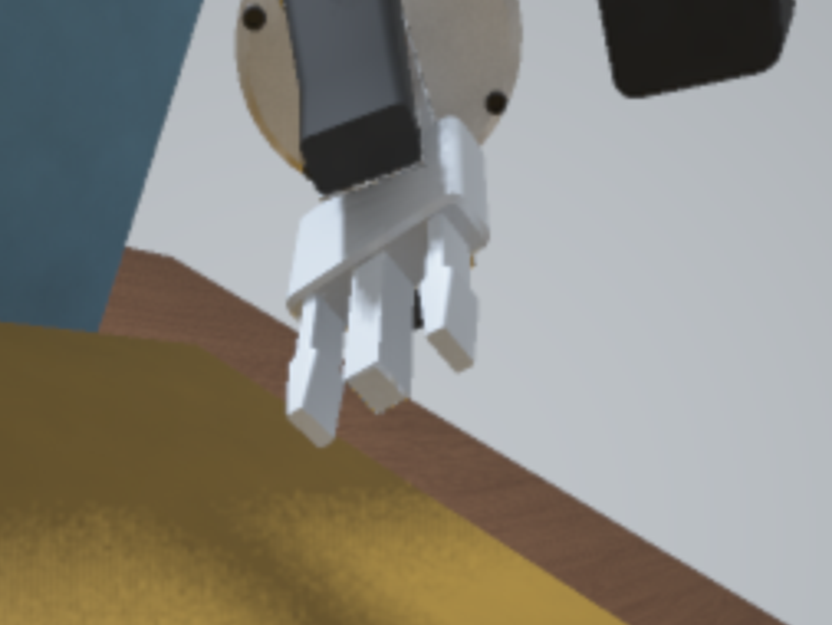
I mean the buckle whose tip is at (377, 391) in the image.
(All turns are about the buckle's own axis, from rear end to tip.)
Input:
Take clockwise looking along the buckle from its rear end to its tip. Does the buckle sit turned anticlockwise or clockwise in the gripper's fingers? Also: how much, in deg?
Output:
clockwise, 18°
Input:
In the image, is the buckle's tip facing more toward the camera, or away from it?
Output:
toward
